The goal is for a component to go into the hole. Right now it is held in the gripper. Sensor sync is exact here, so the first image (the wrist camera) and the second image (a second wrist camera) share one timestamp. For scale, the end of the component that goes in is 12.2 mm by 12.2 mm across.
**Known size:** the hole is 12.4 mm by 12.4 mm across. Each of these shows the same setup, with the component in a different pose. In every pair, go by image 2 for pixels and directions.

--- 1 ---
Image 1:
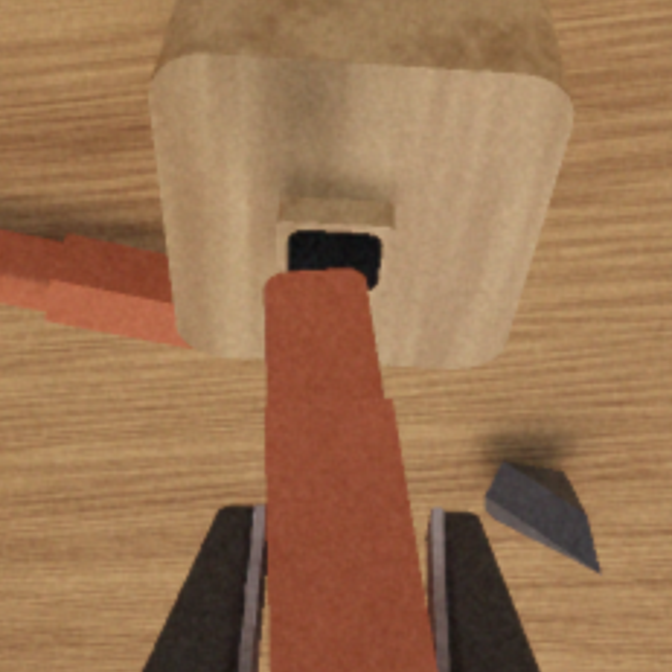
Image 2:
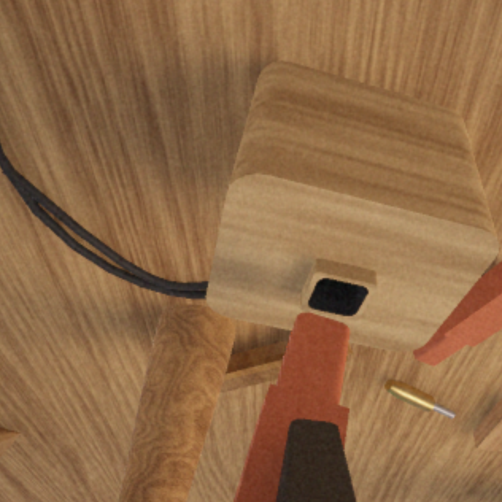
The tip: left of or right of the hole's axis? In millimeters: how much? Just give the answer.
3.8 mm left

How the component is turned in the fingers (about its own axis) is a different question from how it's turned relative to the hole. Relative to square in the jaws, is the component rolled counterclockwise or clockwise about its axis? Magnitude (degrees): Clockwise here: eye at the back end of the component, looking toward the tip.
0°

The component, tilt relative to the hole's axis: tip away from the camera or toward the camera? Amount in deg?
9° away

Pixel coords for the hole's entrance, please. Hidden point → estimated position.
[337, 298]

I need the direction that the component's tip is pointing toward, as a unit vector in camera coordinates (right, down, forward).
[0.17, -0.59, 0.79]

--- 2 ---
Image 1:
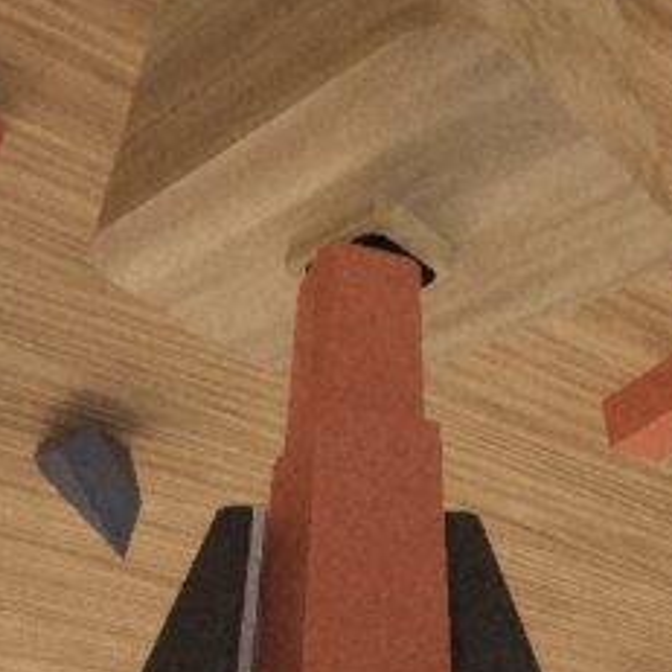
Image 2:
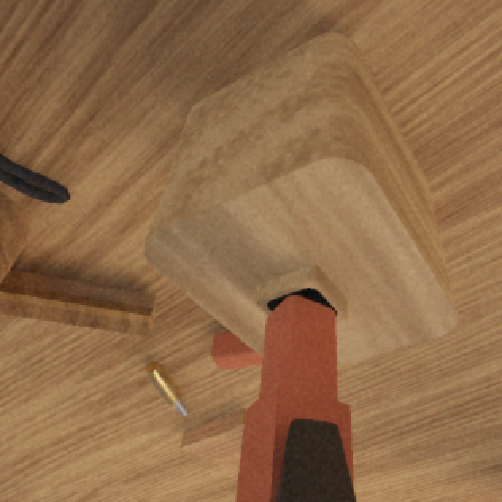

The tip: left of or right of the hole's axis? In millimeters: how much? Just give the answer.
0.4 mm left

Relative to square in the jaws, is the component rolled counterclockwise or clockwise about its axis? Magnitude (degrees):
19° clockwise

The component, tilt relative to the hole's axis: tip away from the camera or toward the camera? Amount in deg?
0°

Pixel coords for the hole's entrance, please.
[302, 309]

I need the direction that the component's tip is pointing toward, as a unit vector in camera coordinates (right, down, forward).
[0.01, -0.72, 0.69]

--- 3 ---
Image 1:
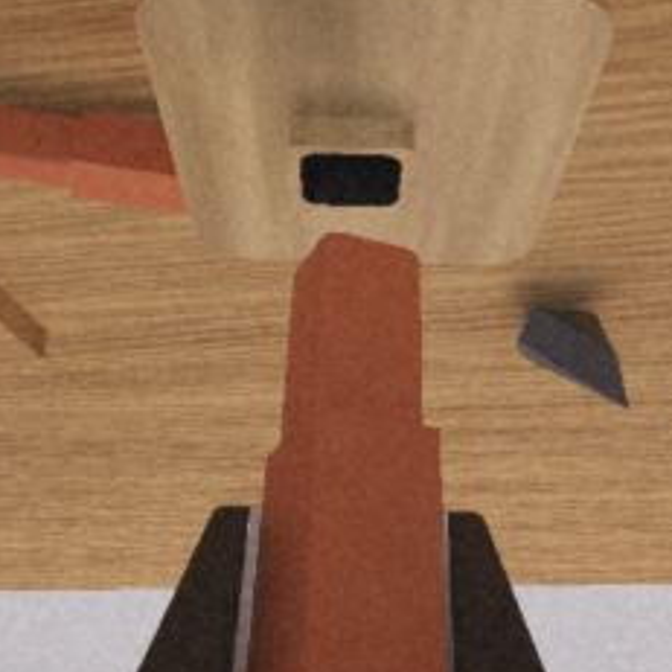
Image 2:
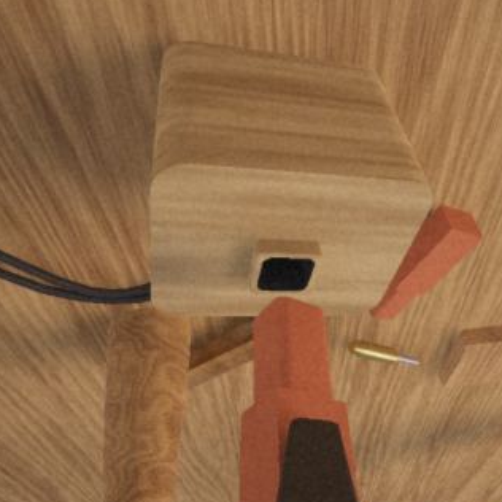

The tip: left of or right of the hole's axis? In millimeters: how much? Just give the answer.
0.8 mm left

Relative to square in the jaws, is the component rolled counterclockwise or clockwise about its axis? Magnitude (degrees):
22° clockwise

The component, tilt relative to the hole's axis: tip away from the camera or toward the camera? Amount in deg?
1° away

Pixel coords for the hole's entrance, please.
[285, 275]

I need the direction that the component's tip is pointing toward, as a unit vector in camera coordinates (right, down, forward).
[-0.08, -0.74, 0.67]
